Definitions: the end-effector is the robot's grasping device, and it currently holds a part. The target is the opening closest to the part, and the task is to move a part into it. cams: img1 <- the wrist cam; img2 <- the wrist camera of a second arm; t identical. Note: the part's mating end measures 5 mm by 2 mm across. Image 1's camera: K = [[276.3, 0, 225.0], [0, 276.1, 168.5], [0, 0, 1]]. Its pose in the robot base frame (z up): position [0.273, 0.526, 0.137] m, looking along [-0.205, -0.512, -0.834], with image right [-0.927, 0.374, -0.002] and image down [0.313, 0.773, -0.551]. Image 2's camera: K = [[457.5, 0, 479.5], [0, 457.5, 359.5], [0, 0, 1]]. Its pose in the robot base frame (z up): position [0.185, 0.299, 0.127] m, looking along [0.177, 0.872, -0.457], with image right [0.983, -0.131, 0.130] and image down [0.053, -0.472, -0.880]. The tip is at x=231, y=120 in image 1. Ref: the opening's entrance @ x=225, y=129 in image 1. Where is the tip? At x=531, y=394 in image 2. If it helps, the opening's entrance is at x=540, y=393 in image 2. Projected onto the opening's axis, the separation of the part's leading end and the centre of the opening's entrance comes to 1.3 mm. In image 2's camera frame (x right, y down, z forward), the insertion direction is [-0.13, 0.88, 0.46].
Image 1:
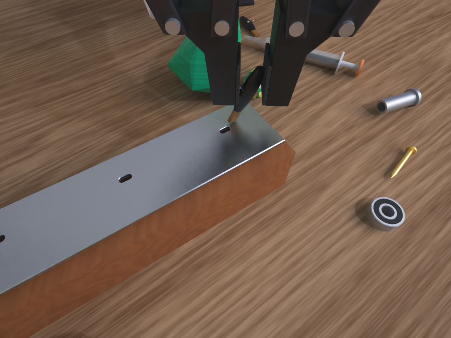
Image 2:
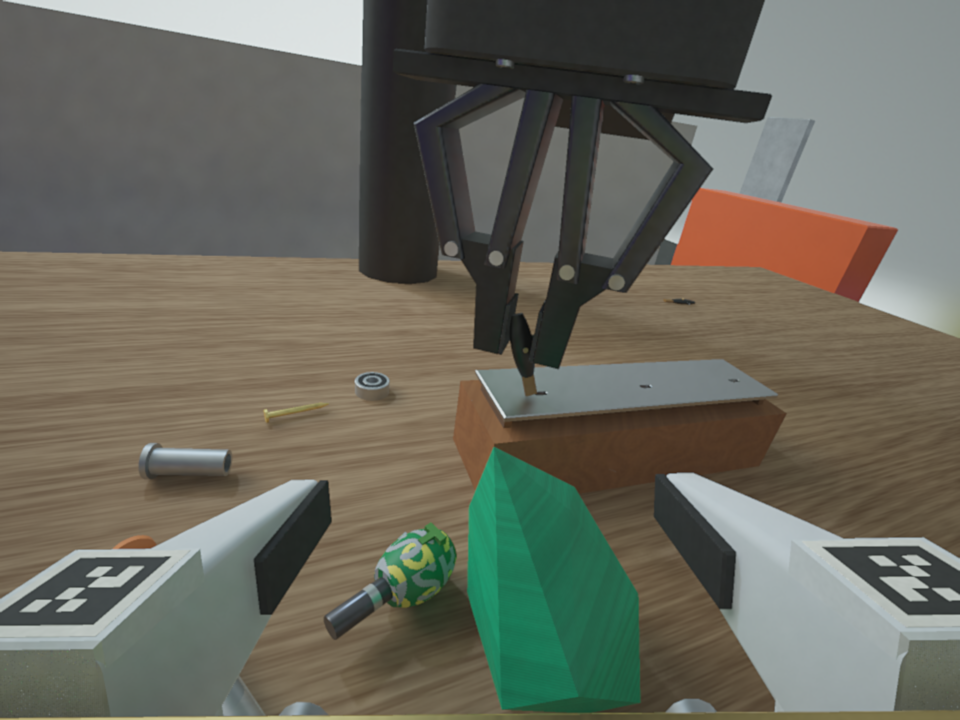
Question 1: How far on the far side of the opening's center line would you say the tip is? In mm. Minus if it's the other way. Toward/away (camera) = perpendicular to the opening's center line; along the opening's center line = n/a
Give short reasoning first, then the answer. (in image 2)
Image 2: tip at x=531, y=394, opening at x=540, y=393
Image 1: tip at x=231, y=120, opening at x=225, y=129
Let g be the gap along the axis, d the offset away from image 2's camera, and s the offset to the right in image 2
s ≈ -3.4 mm
In image 2 it looks -1.2 mm out along the axis: 0.87 g + 0.5 d + 0.01 s = -1.2
In image 1 it looks 4.3 mm out along the axis: 0.66 g - 0.75 d - 0.02 s = 4.3
Solving: g = 1.3 mm, d = -4.5 mm
Answer: -4.5
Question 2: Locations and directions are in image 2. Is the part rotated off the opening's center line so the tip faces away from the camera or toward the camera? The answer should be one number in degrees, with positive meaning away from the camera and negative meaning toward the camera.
-2
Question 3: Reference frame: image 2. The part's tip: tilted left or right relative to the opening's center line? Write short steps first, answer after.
Tip at x=531, y=394
30 mm back along its center line: x=517, y=319
If it were straight, that would be at x=546, y=321
The difference has a component of 29.1 px left
At about 2.85 px/mm, that's 29.1 / 2.85 = 10.2 mm
Its top leans asin(10.2 / 30) = 20° that way, so its tip points right
Answer: right
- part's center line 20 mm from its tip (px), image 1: x=248, y=90
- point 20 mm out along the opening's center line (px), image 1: x=224, y=97
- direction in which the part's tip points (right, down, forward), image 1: [-0.34, 0.50, 0.80]
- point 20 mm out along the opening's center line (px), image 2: x=550, y=347
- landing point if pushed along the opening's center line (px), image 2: x=530, y=397
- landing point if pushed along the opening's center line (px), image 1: x=231, y=122
